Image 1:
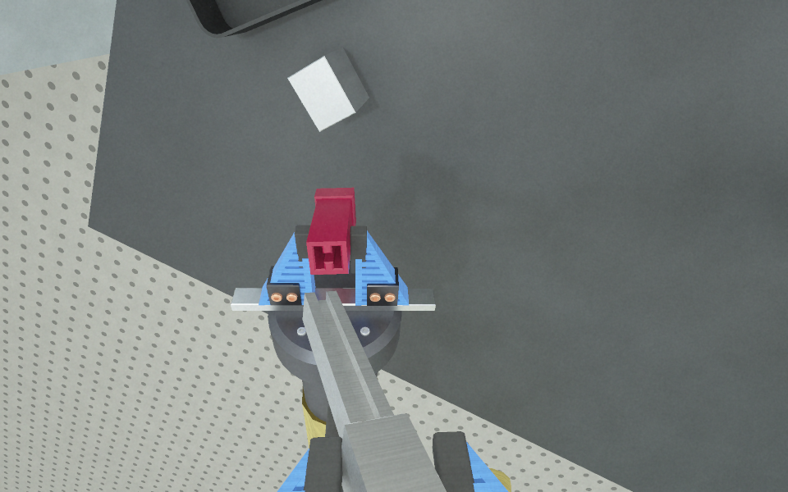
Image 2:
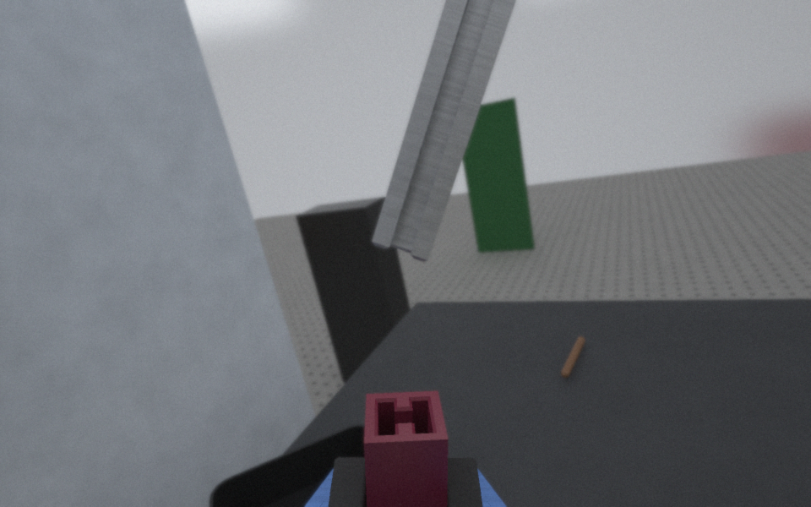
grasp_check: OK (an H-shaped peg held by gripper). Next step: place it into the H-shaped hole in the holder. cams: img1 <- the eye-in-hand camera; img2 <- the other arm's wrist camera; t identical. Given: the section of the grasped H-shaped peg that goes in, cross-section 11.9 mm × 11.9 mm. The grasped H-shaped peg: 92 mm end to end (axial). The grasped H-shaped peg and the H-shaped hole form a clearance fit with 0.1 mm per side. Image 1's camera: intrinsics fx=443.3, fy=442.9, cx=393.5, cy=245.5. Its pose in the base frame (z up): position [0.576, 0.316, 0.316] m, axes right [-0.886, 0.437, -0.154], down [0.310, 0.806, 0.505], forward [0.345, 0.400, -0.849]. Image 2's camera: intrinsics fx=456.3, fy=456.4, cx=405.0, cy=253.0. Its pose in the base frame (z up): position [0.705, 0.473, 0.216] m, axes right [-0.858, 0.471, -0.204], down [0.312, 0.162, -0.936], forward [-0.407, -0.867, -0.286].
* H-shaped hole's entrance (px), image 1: (327, 258)
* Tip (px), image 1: (318, 304)
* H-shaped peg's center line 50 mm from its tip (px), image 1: (356, 400)
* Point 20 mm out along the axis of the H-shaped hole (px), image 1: (323, 284)
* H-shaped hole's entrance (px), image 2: (404, 414)
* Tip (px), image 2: (402, 249)
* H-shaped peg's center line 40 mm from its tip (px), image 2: (464, 56)
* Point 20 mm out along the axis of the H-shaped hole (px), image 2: (402, 335)
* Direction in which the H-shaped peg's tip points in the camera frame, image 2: [-0.30, 0.93, 0.22]
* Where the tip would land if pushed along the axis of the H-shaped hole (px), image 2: (404, 404)
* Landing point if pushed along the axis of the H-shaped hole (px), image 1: (327, 251)

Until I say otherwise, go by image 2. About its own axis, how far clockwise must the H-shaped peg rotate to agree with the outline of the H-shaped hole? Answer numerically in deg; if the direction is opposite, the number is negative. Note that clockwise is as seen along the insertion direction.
-10

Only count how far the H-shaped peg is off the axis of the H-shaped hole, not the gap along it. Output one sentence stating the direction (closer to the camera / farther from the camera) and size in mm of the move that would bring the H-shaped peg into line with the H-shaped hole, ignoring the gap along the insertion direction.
Move it 3.9 mm closer to the camera.

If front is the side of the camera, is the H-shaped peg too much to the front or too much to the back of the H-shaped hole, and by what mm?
Too much to the back, 3.9 mm.

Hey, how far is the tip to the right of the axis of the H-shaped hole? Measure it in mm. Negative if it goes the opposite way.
0.2

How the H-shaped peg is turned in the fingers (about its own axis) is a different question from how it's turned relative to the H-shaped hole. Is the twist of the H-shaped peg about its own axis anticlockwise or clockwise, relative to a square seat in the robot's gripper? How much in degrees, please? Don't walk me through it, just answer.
Clockwise, 10°

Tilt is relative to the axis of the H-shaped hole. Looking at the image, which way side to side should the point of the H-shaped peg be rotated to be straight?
Right
